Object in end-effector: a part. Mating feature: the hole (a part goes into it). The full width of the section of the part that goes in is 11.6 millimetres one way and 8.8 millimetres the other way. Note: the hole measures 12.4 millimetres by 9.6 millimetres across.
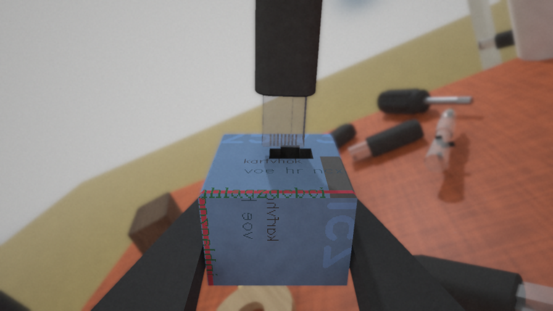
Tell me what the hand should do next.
Shift the part 2 mm to the right. Then slide it straight in.
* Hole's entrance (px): (290, 153)
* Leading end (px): (282, 143)
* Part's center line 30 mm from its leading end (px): (287, 31)
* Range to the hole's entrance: 9.7 cm
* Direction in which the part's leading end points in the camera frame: [-0.03, 0.92, 0.39]
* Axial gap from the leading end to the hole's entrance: 3 mm
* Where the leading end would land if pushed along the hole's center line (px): (282, 153)
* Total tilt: 2°
